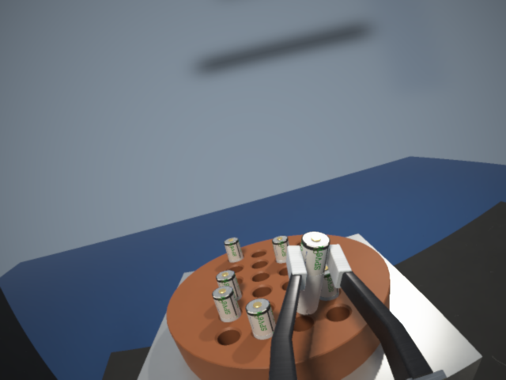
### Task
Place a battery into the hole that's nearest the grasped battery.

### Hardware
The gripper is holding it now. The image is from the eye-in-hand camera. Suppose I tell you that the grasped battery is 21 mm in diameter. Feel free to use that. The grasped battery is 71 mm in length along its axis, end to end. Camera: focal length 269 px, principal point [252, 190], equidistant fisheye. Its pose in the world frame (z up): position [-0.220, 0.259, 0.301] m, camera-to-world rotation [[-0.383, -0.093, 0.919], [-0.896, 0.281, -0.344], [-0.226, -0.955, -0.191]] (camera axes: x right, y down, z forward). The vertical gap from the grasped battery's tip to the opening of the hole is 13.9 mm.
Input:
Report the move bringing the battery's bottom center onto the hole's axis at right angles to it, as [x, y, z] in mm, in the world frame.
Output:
[-0.9, 6.8, 0.0]
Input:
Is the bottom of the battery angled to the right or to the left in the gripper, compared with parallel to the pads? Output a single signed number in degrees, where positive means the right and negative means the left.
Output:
0
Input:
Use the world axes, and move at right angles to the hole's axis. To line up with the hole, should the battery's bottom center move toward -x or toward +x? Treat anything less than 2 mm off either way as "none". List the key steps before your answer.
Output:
Move to the right ≈ -5.7 mm, along [-0.44, -0.90, 0.00]
Move further from the camera ≈ -3.8 mm, along [0.90, -0.44, 0.00]
x: -5.7 × -0.44 + -3.8 × 0.9 = -0.9 mm
Final answer: none
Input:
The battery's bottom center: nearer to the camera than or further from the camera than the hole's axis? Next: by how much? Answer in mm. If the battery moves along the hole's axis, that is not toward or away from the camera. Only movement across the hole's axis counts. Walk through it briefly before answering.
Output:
Bottom at [305, 306], hole at [301, 321]
Gap along the axis ≈ 13.9 mm
Pushed straight in, it lands at [307, 317]
Its miss has a component of 2.7 px further from the camera
Scale that way ≈ 0.71 px/mm
Offset = 2.7 / 0.71 = 3.8 mm
Final answer: 3.8 mm further
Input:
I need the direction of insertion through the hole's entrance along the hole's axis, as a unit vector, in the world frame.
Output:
[0.00, 0.00, -1.00]
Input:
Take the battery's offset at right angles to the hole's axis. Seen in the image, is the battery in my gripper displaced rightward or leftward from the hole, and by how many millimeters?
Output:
Rightward, 5.7 mm
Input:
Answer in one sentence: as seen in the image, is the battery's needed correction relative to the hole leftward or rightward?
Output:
Its needed correction is leftward.
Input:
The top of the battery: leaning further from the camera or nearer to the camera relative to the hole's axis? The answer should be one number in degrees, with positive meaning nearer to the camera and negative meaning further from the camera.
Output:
11
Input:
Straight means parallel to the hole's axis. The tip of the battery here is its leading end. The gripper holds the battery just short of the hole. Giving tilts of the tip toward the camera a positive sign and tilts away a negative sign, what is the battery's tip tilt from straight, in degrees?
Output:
-11°
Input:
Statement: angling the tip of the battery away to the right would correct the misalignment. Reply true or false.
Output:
true
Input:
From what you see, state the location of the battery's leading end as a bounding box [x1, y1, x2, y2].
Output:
[293, 297, 317, 315]
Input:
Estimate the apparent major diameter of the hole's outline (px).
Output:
24
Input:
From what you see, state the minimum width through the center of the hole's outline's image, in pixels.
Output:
15
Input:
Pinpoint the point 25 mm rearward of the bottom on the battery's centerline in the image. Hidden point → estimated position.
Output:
[309, 285]
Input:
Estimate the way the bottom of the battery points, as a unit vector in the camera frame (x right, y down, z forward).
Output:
[0.00, 0.92, 0.38]
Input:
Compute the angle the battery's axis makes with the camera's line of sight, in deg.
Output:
44
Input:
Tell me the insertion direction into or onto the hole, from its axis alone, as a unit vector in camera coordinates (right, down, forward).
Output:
[0.23, 0.96, 0.19]
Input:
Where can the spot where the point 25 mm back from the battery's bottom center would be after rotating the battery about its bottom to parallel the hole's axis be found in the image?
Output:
[301, 282]
